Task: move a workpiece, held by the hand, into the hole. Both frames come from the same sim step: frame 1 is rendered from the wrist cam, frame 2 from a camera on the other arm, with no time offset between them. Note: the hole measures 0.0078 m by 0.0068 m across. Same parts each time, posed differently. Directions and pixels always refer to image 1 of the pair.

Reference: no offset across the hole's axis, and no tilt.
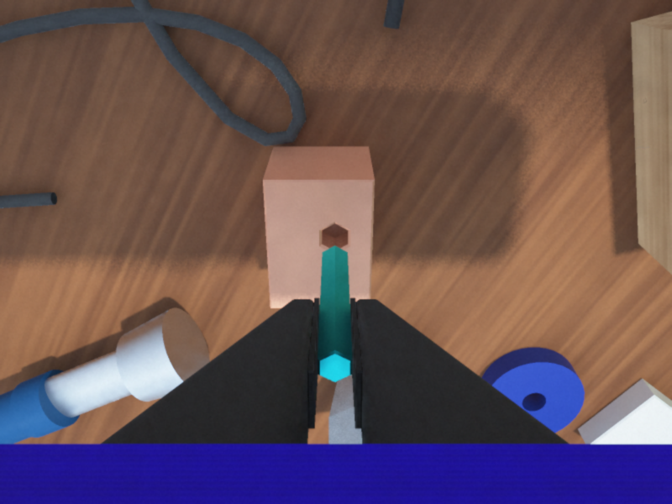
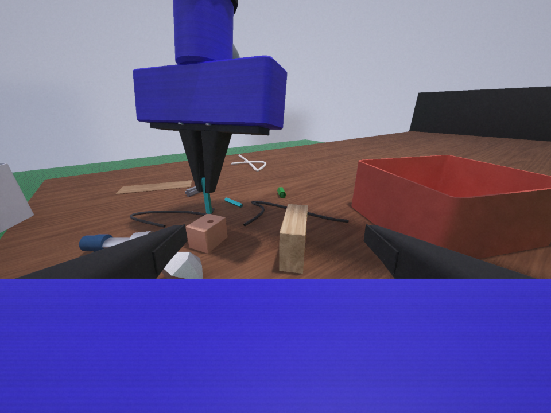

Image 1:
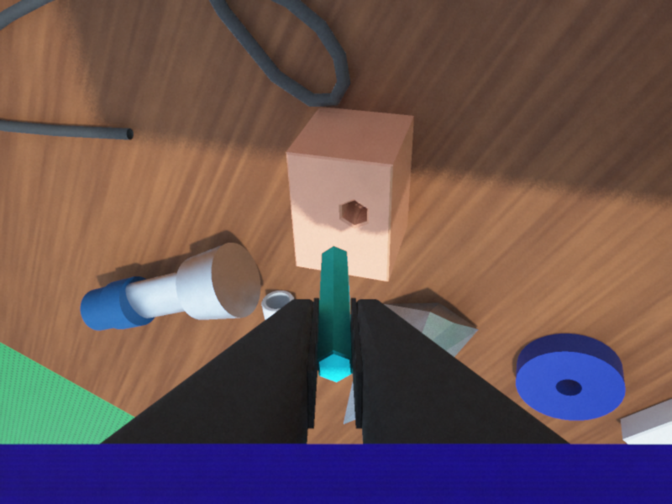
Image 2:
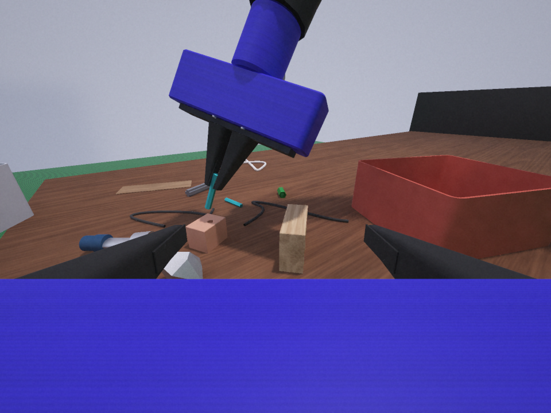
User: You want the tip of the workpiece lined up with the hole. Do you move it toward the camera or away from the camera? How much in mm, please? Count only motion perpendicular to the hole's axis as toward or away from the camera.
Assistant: 1 mm toward
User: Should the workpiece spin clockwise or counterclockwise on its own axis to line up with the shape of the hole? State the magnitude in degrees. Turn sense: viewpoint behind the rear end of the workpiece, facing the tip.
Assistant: 5° clockwise
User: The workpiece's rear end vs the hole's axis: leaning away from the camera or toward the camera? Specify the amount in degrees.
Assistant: 17° toward
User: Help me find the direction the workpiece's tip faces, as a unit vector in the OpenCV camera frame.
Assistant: [0.00, -0.45, 0.89]

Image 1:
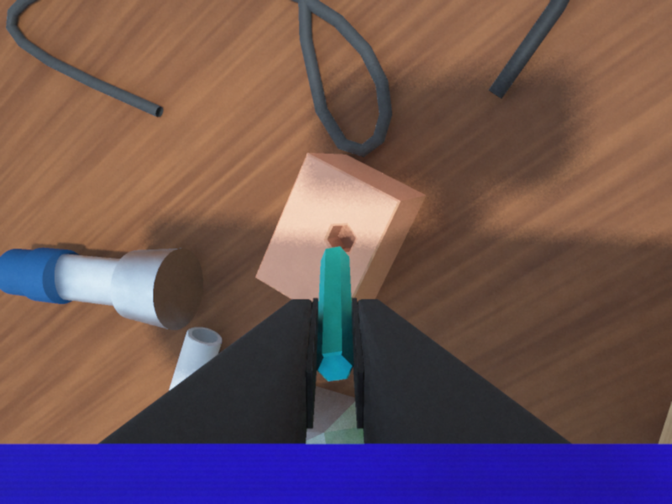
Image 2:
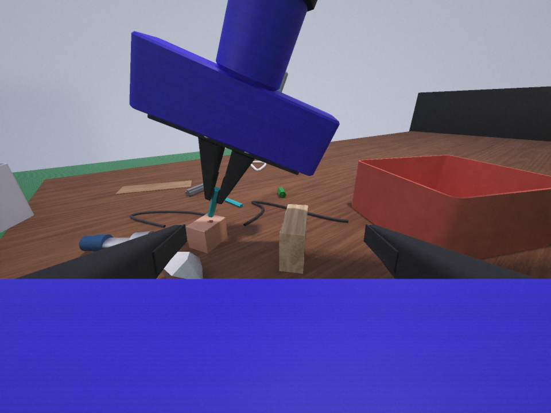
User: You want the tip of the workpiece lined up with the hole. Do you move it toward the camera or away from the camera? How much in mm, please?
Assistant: 1 mm away
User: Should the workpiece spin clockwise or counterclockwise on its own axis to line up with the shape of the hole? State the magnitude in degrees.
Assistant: 2° clockwise
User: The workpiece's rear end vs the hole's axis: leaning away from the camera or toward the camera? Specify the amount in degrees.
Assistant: 13° toward
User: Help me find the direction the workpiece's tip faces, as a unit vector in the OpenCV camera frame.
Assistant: [0.00, -0.45, 0.89]

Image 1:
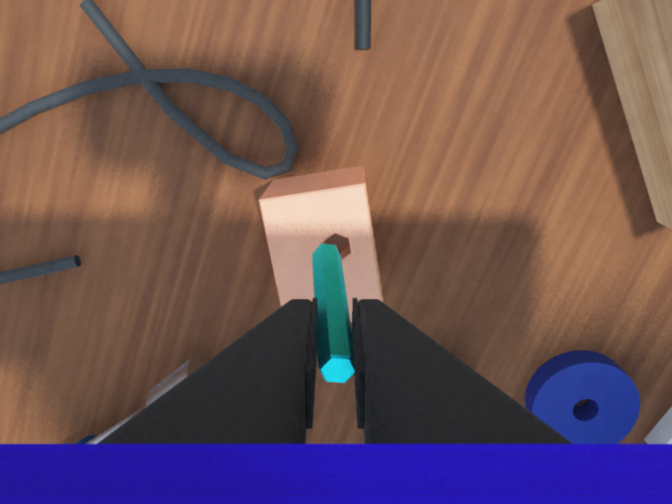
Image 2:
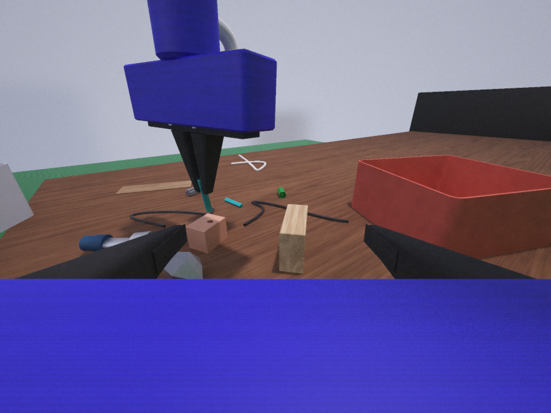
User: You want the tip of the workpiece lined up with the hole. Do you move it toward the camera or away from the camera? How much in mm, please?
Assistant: 2 mm away
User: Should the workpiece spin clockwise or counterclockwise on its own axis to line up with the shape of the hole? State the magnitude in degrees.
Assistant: 12° clockwise
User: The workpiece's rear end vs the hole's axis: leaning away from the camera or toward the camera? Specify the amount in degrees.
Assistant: 11° away
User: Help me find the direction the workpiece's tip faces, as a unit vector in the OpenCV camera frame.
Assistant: [-0.06, -0.48, 0.88]
